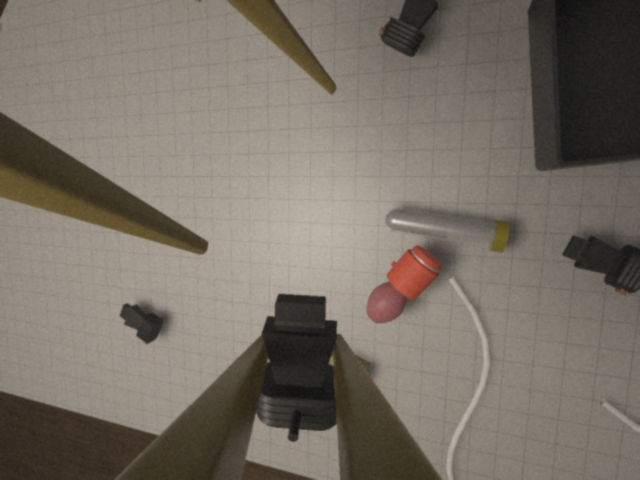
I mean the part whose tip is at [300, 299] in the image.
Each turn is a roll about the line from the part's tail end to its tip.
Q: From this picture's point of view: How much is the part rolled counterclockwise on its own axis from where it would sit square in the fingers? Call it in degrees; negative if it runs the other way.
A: -4

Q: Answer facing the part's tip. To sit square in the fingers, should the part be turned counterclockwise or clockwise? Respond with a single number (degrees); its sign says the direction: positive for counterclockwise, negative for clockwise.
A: +4
